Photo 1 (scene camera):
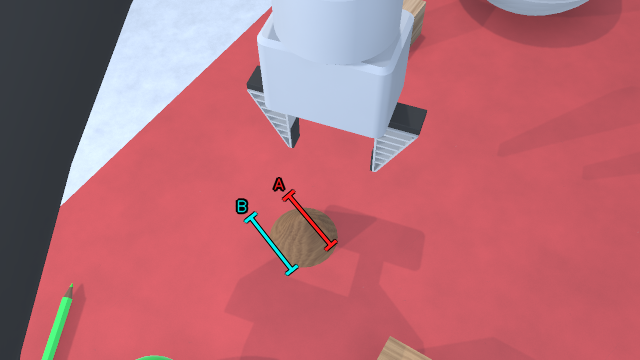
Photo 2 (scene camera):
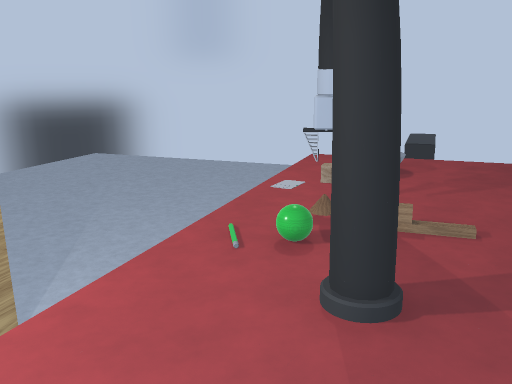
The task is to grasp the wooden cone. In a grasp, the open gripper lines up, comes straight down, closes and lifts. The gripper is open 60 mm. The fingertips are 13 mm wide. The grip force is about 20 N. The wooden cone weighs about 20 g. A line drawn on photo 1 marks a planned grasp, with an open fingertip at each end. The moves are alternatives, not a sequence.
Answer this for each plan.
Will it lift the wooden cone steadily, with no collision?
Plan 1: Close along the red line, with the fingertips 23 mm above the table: No
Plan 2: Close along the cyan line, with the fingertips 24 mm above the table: No
